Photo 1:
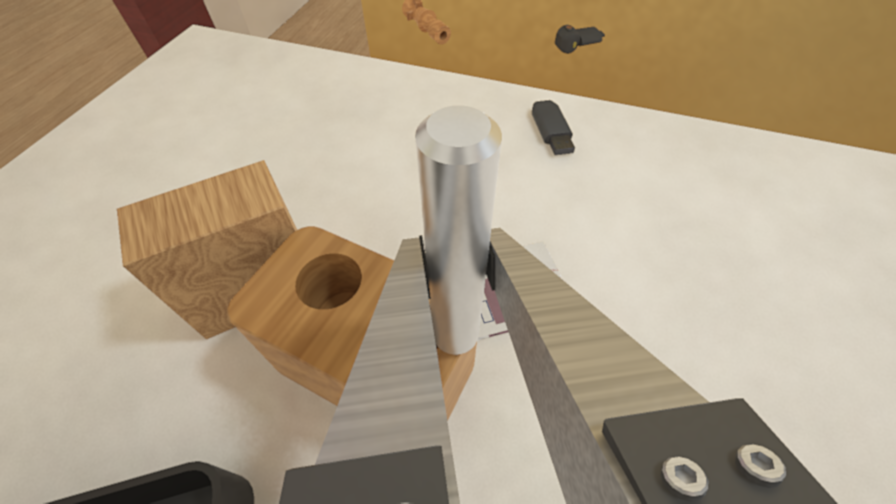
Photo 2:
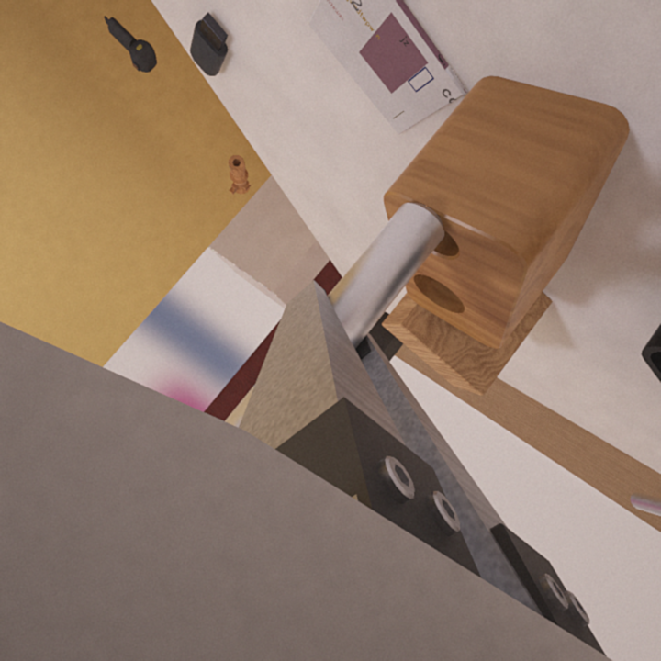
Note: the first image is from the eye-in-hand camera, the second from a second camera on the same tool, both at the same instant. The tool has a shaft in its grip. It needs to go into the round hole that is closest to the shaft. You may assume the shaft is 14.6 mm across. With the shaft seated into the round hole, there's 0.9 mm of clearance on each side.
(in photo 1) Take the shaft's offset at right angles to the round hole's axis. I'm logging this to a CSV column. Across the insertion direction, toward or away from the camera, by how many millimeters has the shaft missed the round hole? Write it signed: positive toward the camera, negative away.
4
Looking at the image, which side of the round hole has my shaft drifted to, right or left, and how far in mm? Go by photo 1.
Right, 10 mm
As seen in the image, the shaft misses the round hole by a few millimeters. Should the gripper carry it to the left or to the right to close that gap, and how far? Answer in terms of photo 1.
To the left, 10 mm
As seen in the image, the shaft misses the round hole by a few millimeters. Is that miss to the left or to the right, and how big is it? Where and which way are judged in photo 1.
To the right, 10 mm
